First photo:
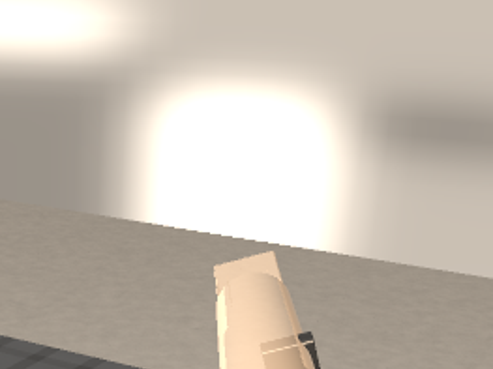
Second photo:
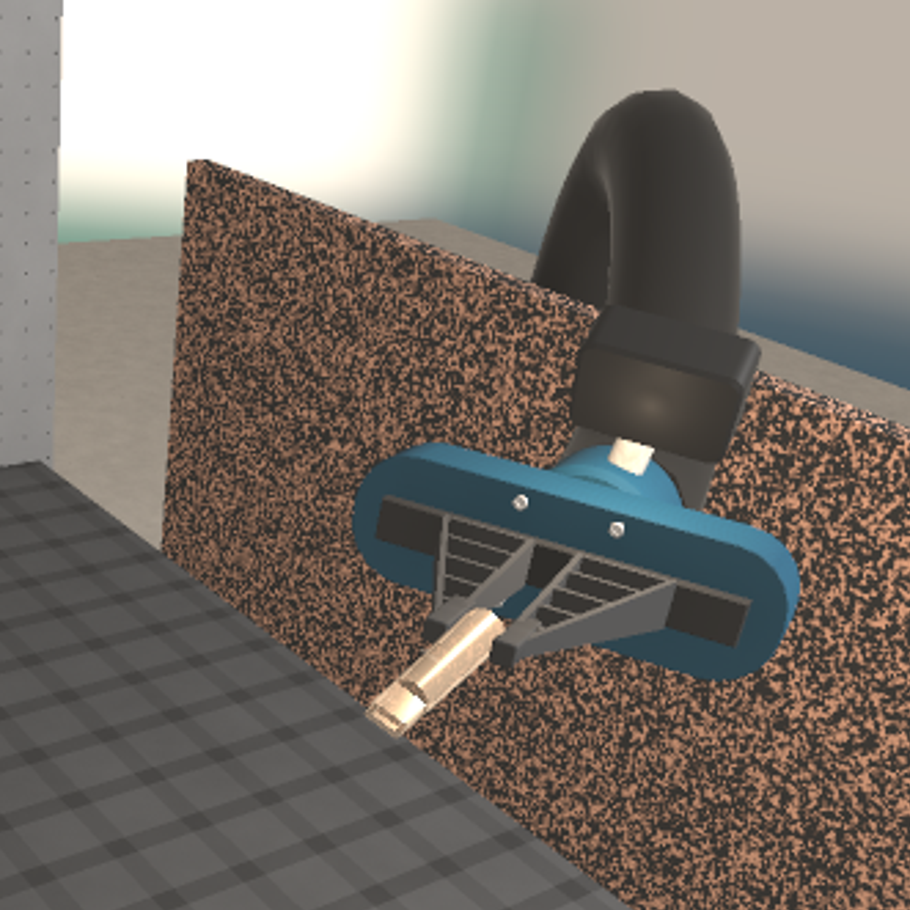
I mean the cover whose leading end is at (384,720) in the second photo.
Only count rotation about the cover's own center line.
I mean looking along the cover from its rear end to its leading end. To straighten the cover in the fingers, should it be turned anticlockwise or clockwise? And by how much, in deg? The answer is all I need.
19 degrees clockwise
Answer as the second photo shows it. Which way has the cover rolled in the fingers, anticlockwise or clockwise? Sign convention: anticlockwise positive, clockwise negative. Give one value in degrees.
-19
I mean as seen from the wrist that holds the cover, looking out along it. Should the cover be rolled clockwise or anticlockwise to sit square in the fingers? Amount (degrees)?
19 degrees clockwise
